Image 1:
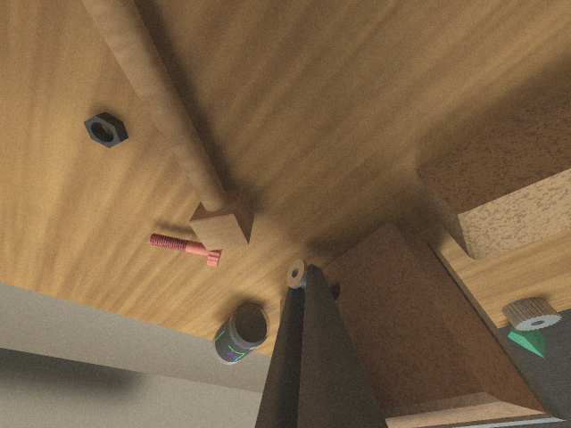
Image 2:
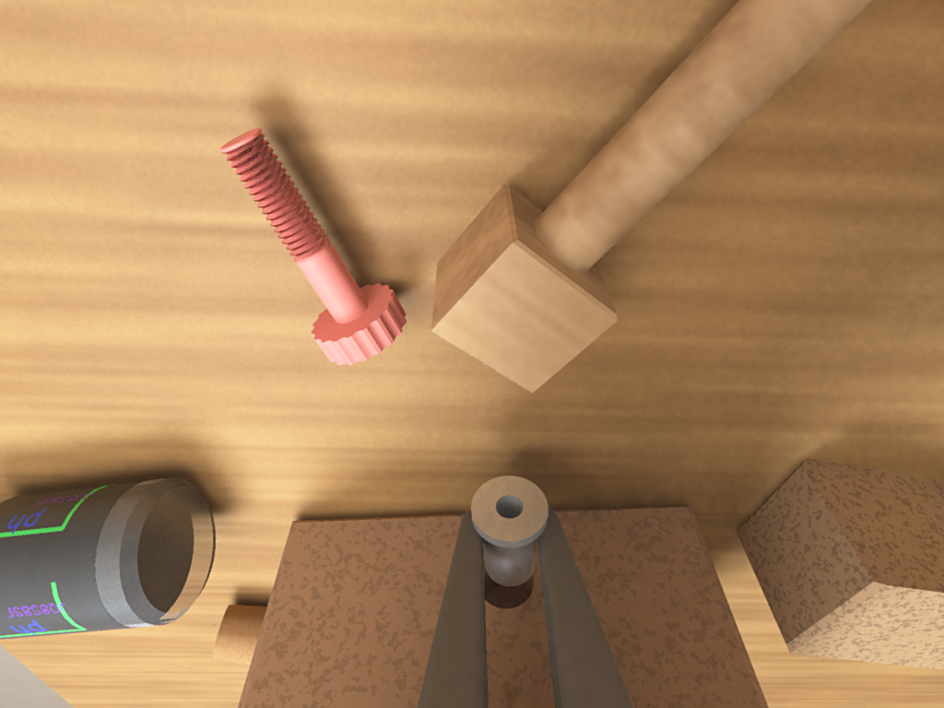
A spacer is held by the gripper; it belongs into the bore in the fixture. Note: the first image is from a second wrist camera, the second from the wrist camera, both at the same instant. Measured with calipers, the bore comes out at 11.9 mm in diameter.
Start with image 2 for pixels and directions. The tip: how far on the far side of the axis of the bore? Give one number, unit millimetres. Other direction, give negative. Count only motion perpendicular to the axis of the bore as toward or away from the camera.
+0.4
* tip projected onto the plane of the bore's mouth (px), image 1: (333, 289)
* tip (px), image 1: (323, 285)
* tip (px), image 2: (509, 561)
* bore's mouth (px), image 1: (331, 290)
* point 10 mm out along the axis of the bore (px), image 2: (504, 555)
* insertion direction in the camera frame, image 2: [0.06, 0.78, 0.63]
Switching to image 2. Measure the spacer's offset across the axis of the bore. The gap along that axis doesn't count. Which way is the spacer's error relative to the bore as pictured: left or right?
Right
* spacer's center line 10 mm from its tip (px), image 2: (509, 534)
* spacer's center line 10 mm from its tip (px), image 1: (308, 278)
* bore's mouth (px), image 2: (505, 580)
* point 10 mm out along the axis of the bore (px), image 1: (317, 284)
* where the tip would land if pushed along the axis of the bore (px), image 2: (510, 579)
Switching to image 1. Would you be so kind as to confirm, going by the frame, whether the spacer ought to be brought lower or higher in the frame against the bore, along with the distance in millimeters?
Lower, 0.9 mm
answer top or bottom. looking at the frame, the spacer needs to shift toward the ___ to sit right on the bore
bottom
